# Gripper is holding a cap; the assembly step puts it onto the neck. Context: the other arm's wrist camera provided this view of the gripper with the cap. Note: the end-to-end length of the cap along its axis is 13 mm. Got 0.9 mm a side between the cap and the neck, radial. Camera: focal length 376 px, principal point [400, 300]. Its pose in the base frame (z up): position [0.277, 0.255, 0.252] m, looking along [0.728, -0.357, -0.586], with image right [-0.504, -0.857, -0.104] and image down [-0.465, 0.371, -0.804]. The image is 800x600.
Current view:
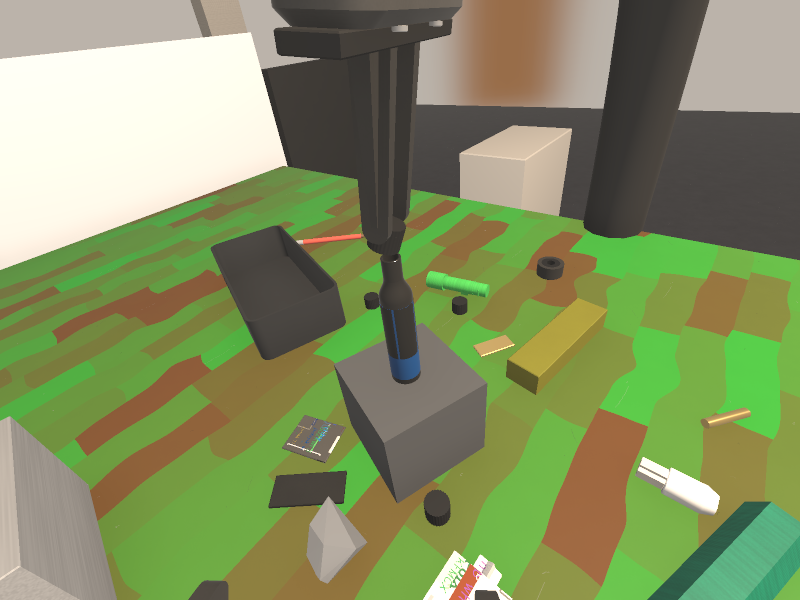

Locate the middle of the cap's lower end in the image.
[383, 246]
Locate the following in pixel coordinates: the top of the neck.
[390, 256]
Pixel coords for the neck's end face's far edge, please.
[389, 251]
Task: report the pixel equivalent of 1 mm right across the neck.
1.9
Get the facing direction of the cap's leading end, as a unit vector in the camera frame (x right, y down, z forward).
[-0.24, 0.77, 0.60]
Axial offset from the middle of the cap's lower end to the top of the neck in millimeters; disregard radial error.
10.7 mm
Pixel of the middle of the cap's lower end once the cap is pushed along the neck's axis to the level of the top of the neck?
[386, 264]
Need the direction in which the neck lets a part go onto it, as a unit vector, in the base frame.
[0.00, 0.00, -1.00]
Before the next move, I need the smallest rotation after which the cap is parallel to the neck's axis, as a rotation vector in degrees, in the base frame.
[-16, 11, 0]
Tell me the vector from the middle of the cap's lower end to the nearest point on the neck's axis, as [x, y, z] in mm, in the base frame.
[5.6, -5.6, 0.0]
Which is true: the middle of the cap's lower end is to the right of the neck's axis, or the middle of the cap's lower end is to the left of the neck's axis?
Left
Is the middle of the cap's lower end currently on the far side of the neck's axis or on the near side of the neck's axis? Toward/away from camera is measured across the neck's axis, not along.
Near side
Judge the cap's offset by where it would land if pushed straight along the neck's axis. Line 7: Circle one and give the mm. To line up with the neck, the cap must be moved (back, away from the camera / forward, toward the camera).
Back, away from the camera, 7.5 mm
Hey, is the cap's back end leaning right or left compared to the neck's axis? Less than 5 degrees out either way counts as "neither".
Right
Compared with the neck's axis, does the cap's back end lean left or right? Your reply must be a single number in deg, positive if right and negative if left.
19
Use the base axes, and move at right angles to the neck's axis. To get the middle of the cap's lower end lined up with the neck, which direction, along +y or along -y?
-y
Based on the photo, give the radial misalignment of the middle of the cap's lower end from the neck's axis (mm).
8.0 mm
